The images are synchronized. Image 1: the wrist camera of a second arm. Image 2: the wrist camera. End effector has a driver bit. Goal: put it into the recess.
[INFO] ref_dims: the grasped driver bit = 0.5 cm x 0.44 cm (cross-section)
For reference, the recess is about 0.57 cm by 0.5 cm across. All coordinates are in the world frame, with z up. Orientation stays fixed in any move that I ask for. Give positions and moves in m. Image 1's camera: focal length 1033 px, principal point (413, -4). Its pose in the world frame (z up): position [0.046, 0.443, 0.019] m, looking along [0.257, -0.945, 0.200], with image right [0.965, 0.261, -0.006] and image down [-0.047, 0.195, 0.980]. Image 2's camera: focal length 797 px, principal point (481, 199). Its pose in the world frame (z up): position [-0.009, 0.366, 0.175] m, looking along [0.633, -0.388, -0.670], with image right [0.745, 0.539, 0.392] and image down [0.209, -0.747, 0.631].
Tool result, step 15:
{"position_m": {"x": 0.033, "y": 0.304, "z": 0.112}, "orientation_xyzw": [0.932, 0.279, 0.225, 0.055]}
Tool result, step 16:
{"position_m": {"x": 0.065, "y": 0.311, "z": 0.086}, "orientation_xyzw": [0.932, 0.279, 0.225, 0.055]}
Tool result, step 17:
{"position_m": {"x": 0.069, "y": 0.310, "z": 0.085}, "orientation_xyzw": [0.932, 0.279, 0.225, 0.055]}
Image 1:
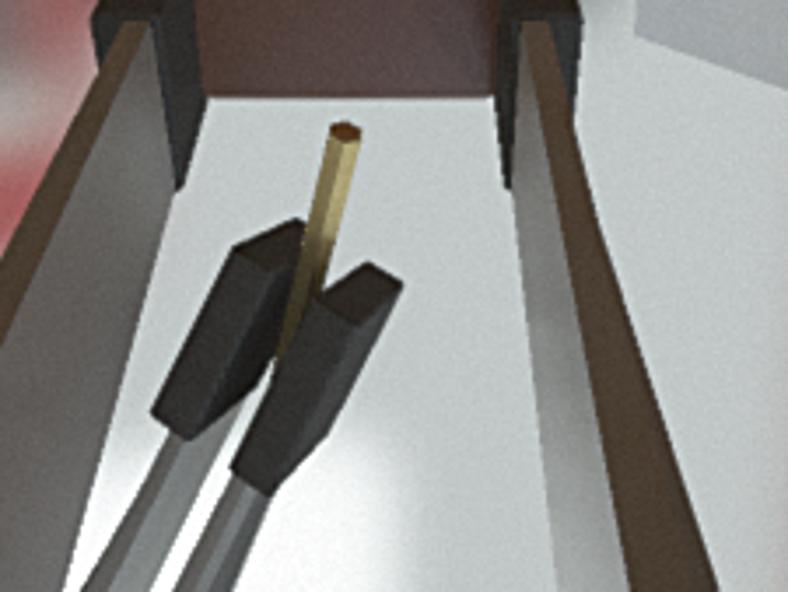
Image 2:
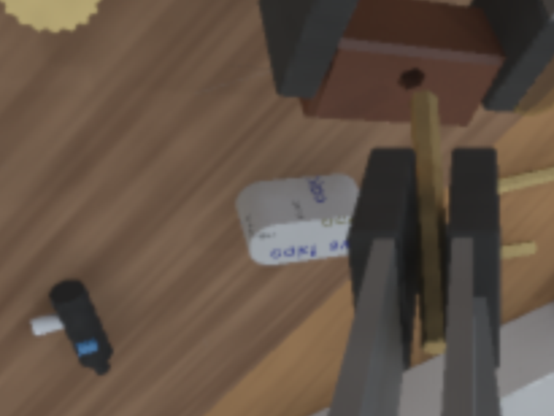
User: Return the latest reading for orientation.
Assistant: [0.932, 0.279, 0.225, 0.055]

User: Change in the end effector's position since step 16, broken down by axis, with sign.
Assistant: {"x": 0.004, "y": -0.001, "z": -0.001}

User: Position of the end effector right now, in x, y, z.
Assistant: {"x": 0.069, "y": 0.310, "z": 0.085}
